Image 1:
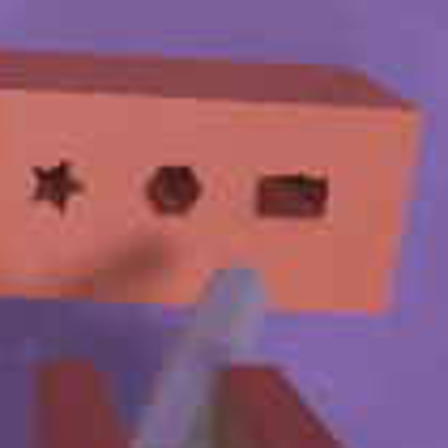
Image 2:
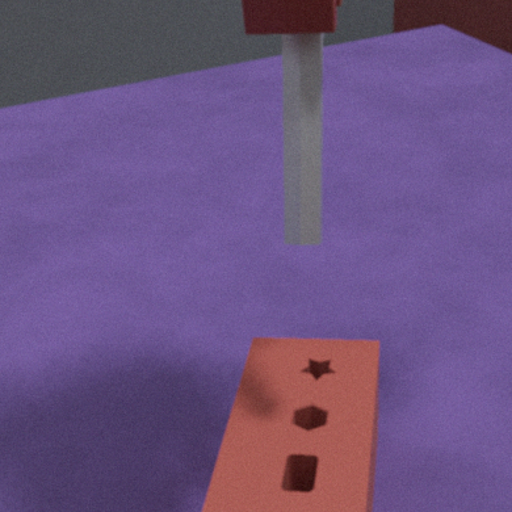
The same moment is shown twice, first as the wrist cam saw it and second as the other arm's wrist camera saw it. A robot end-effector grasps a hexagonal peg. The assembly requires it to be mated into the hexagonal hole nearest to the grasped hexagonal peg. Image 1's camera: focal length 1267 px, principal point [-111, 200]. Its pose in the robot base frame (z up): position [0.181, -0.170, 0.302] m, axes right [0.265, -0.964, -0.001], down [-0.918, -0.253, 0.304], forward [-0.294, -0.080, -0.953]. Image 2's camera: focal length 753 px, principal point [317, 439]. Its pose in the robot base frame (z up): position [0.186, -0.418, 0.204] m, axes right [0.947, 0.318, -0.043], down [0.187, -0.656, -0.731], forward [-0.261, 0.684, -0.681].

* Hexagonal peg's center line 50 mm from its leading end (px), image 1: [182, 414]
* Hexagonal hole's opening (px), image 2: [309, 416]
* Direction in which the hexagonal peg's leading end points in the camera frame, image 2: [0.00, 0.94, 0.35]
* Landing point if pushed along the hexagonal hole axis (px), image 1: [163, 186]
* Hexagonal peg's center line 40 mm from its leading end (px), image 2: [303, 77]
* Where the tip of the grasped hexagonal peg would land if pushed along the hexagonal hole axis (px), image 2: [313, 412]
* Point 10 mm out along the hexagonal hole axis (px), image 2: [308, 392]
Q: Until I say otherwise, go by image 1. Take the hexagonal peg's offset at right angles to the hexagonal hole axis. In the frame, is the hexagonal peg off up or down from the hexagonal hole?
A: up
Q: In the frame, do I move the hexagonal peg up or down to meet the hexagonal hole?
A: down
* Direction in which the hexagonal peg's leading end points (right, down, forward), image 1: [0.39, -0.26, 0.88]
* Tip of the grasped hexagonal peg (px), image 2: [303, 243]
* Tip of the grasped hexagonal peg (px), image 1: [237, 291]
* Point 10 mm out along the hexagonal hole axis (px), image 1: [184, 205]
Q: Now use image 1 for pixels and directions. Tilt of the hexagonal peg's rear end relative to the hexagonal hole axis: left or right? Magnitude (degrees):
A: Left, 23 degrees
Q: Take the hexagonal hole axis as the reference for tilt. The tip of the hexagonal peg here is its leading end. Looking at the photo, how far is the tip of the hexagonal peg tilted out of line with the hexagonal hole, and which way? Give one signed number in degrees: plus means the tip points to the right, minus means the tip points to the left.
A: 23°
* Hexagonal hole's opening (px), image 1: [173, 191]
